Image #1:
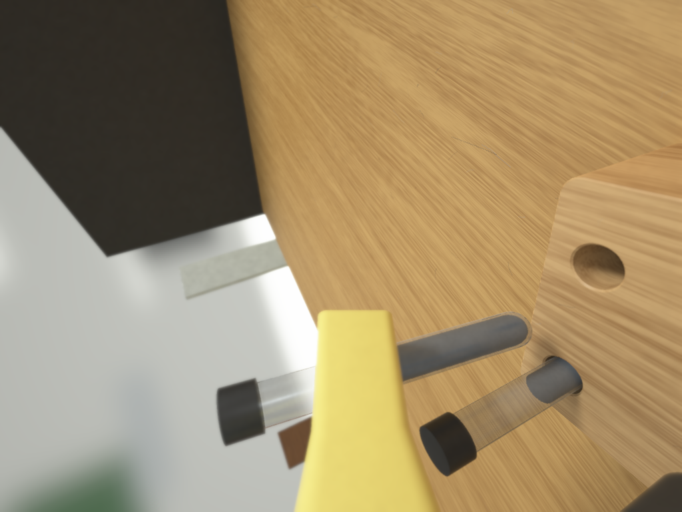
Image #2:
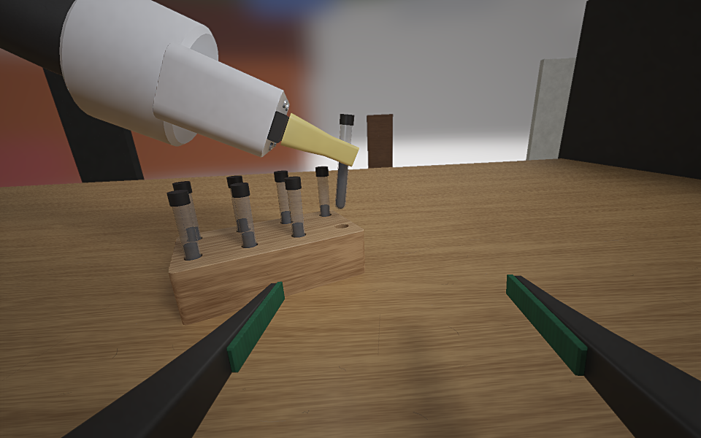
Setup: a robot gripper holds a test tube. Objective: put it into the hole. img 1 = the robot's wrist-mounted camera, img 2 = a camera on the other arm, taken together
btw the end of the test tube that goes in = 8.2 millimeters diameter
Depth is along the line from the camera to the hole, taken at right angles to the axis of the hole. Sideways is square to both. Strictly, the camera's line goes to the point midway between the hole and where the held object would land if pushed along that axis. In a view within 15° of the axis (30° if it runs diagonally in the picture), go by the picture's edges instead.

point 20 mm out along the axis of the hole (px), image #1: (520, 303)
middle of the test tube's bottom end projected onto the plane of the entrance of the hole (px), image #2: (340, 217)
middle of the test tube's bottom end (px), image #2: (339, 209)

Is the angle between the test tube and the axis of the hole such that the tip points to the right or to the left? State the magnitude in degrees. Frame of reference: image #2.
left, 7.4°

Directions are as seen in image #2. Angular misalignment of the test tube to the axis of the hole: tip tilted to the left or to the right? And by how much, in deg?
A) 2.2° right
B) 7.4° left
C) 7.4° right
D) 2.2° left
B
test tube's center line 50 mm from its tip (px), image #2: (345, 141)
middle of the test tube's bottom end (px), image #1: (526, 325)
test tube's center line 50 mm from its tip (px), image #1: (318, 387)
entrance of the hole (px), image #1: (595, 267)

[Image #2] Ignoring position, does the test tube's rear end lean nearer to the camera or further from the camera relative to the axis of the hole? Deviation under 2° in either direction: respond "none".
none

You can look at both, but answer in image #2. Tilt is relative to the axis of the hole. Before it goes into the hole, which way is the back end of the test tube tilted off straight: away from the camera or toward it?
The back end is tilted 1.5° toward the camera.

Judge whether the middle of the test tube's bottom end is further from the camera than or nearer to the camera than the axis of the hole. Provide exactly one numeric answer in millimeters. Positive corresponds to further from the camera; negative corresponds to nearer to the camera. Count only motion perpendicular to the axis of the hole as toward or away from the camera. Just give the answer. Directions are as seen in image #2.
18.5

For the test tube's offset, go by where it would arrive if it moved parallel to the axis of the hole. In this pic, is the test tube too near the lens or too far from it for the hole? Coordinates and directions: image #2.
Too far
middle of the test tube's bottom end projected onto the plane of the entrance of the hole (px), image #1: (546, 315)

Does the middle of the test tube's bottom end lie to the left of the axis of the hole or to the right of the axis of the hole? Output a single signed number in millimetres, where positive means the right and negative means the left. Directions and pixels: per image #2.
-0.5
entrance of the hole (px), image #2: (341, 225)

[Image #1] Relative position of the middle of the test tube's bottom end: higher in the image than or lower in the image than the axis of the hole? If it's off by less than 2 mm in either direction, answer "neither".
lower

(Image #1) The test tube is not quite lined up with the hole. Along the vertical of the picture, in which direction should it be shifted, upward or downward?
Upward

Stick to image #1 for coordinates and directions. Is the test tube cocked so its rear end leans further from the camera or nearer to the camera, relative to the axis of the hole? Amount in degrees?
0.0°
